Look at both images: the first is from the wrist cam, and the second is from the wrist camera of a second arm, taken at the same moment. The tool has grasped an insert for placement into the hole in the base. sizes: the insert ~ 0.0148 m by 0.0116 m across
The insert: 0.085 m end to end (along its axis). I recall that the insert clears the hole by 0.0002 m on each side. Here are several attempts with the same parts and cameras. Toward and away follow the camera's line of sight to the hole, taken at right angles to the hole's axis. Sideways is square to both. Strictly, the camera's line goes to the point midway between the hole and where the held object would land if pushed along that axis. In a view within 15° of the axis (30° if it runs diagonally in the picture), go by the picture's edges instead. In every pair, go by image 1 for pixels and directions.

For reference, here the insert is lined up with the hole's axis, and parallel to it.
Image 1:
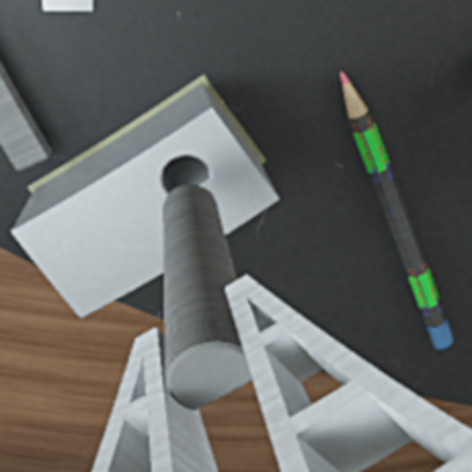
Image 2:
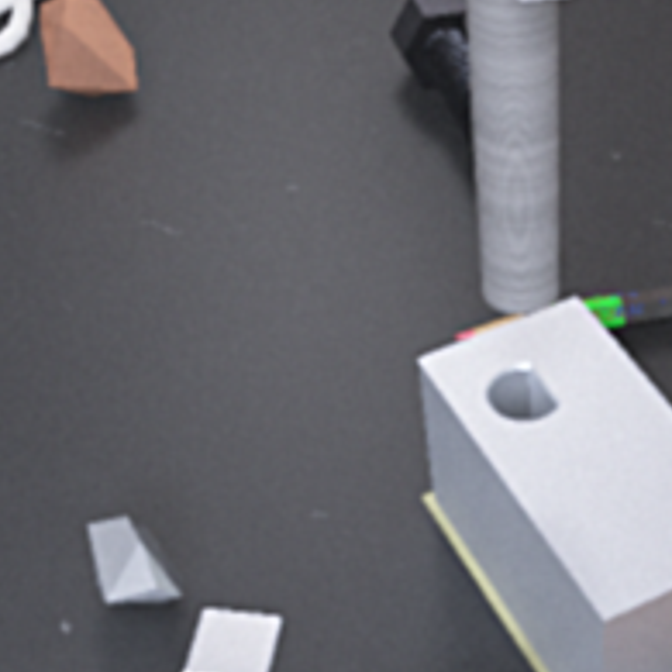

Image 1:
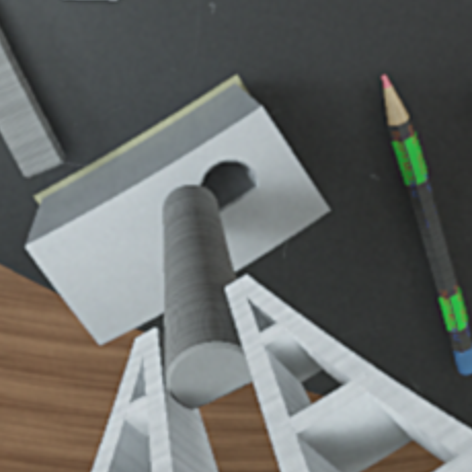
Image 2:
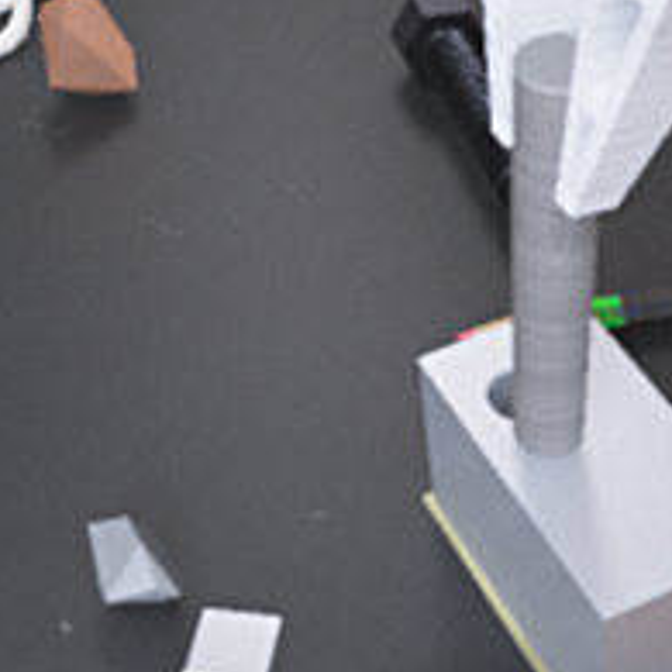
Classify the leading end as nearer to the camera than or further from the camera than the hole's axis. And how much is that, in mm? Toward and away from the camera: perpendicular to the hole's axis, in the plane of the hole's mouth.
Further, 1.3 mm

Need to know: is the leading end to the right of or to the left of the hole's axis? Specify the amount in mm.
Left, 11.9 mm

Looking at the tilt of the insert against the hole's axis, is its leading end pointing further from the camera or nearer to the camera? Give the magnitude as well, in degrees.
0°
